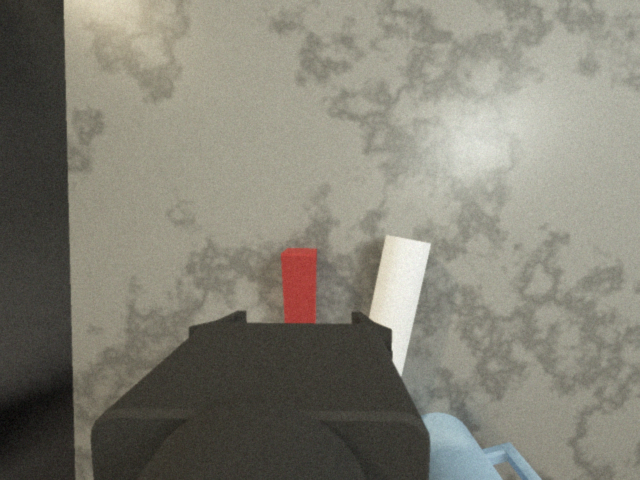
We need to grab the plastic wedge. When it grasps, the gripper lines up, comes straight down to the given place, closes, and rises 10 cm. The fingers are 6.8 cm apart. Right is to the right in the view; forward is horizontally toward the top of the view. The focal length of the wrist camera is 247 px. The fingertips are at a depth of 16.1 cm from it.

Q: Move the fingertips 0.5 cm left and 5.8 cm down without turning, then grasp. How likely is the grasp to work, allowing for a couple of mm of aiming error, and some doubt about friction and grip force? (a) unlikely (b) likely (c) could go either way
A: c
